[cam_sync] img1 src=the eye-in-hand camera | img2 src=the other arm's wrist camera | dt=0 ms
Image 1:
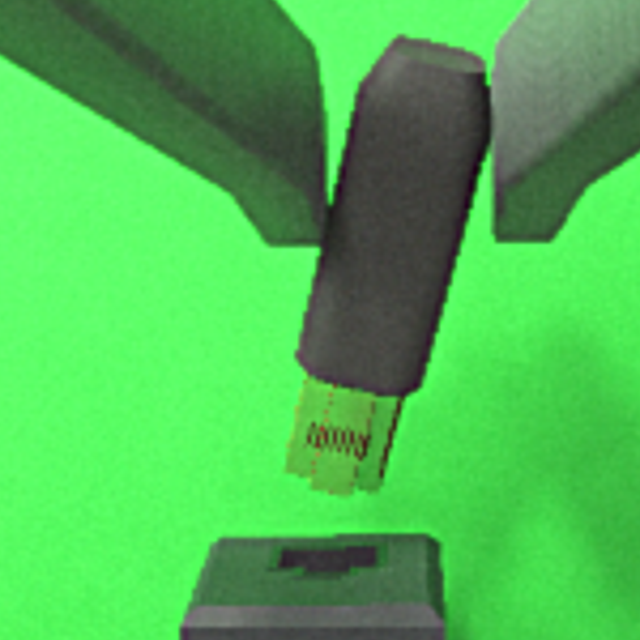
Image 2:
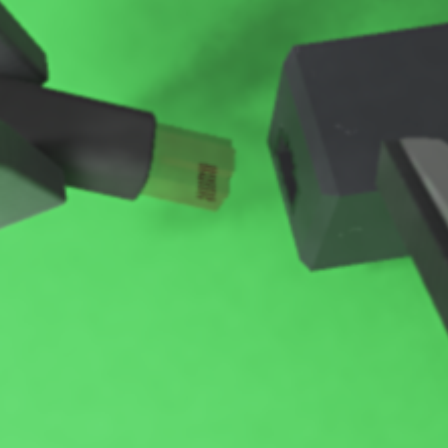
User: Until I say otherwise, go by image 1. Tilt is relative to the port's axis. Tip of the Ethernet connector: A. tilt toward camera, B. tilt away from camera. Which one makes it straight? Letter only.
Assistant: A

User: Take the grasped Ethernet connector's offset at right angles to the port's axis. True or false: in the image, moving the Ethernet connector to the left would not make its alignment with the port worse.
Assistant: True

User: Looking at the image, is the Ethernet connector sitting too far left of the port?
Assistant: No

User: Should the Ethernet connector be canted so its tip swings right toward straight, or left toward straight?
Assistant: Right

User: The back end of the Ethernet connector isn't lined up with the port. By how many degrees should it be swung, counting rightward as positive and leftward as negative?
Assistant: -13°

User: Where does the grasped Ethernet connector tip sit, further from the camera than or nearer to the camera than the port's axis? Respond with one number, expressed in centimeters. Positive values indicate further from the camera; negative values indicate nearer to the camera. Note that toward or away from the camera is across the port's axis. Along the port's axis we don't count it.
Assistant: 0.00

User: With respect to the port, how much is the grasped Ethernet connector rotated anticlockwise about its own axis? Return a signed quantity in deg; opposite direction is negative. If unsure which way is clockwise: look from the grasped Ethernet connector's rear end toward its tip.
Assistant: 0
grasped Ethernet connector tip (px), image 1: (332, 469)
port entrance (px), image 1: (328, 557)
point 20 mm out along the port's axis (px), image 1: (323, 400)
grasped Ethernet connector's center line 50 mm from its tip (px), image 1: (430, 85)
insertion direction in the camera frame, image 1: [0.02, 1.00, 0.09]
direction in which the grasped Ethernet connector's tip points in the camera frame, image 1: [-0.22, 0.90, 0.37]
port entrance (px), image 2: (286, 170)
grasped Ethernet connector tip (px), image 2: (224, 175)
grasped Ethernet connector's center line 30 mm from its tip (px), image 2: (63, 139)
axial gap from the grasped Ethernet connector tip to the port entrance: 1.13 cm
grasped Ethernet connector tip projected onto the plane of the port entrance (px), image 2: (285, 166)
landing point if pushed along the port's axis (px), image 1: (335, 557)
